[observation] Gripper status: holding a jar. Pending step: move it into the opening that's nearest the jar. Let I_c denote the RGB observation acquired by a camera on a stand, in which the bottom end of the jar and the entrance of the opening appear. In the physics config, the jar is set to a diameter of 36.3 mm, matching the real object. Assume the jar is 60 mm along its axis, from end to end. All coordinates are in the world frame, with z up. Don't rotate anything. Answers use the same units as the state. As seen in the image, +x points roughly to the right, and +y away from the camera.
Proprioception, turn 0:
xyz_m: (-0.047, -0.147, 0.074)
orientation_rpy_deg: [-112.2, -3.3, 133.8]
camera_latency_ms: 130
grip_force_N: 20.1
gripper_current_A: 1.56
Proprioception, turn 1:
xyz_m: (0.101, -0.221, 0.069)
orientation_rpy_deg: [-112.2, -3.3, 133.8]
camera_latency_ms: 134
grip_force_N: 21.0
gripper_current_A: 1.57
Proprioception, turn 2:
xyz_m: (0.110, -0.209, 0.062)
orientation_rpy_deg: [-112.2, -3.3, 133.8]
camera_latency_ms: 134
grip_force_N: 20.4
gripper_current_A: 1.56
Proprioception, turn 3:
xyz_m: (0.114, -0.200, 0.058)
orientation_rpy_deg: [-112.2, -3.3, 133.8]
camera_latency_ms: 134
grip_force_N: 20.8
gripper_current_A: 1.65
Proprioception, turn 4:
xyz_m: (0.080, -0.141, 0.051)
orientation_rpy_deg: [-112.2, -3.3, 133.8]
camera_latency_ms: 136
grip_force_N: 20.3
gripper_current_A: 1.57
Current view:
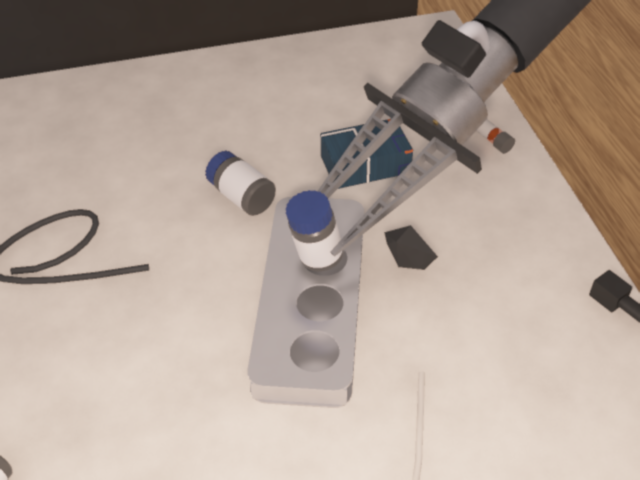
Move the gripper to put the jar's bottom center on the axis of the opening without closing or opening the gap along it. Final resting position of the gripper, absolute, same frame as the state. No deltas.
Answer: (0.082, -0.141, 0.051)
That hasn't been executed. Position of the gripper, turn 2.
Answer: (0.110, -0.209, 0.062)
